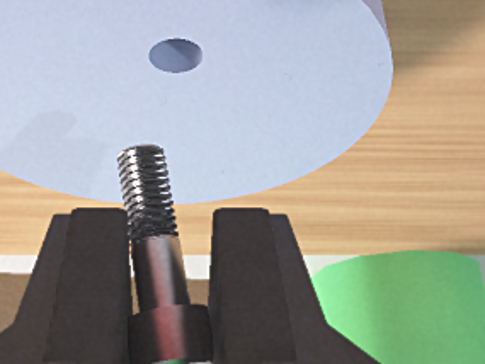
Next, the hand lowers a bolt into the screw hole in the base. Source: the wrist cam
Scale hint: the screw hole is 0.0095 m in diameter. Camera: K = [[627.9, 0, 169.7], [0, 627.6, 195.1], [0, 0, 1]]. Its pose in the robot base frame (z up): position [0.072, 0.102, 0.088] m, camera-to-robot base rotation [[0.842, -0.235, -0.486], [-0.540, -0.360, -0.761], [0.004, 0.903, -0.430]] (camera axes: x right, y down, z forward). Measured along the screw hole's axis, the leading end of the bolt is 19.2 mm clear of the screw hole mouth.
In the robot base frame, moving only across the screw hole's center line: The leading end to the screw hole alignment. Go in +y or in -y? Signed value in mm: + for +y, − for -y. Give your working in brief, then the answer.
Move right ≈ 5.8 mm, along [0.83, -0.56, 0.00]
Move away from the camera ≈ -0.3 mm, along [-0.56, -0.83, 0.00]
y: 5.8 × -0.56 + -0.3 × -0.83 = -3.0 mm
Answer: -3.0
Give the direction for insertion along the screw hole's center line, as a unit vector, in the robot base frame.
[0.00, 0.00, -1.00]
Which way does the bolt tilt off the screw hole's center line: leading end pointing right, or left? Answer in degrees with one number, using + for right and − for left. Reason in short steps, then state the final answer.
Leading end at [140, 153]
30 mm back along its center line: [170, 341]
If it were straight, that would be at [137, 340]
The difference has a component of 33.2 px right
At about 7.02 px/mm, that's 33.2 / 7.02 = 4.7 mm
Its back end leans asin(4.7 / 30) = 9° that way, so its leading end points left
Answer: -9
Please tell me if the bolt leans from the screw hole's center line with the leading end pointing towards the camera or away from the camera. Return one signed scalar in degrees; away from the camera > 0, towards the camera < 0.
-6
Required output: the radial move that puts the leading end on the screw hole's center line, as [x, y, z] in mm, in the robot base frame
[5.0, -3.0, 0.0]
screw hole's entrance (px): [176, 56]
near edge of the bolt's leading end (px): [140, 143]
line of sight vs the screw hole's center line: 52 deg
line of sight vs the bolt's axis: 66 deg
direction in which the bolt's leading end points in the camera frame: [-0.16, -0.93, 0.33]
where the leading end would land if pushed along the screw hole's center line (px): [142, 57]
